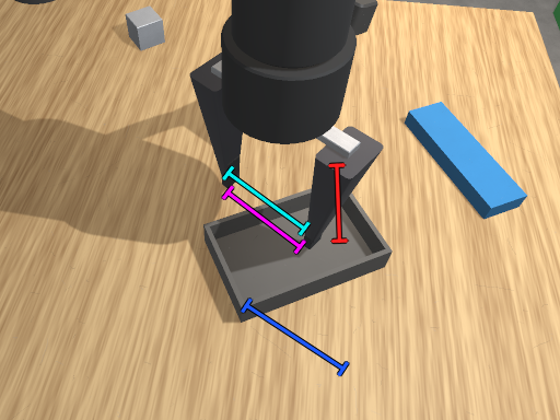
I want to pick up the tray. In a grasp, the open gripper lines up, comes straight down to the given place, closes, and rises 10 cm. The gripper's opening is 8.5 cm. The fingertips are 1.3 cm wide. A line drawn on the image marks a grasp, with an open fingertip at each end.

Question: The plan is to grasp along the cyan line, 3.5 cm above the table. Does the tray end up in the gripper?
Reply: No
